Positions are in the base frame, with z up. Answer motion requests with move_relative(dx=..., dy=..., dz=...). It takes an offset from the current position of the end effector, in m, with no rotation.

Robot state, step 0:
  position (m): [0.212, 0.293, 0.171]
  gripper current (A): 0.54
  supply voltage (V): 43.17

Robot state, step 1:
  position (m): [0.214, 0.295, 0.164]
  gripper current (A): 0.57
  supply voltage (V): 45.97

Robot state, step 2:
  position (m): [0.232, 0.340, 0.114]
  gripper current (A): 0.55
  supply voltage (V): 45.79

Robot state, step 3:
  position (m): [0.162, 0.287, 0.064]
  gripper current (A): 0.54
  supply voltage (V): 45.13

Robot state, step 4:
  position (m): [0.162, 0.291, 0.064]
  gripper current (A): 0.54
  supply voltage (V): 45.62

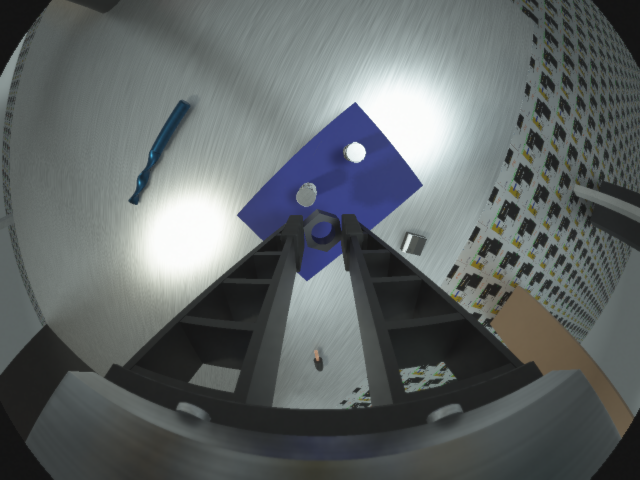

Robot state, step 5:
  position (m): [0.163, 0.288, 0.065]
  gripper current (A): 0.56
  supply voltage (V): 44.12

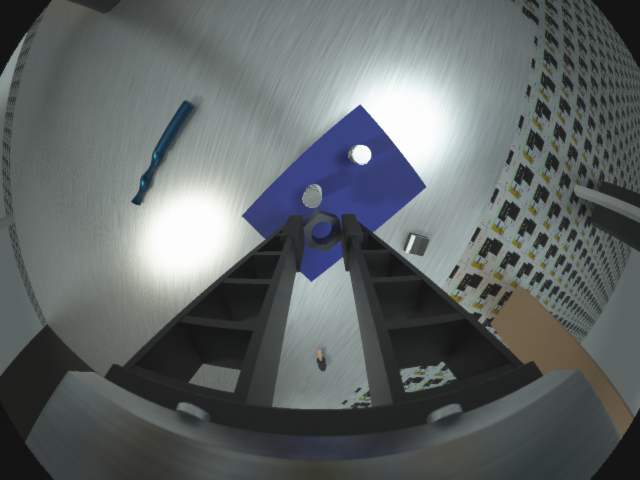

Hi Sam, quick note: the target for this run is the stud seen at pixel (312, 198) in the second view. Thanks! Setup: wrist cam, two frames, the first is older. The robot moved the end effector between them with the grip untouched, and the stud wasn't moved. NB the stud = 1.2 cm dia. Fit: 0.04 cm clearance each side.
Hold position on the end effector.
move_relative(dx=0.000, dy=0.000, dz=0.000)

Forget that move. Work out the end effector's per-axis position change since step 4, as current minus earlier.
[0.001, -0.003, 0.001]
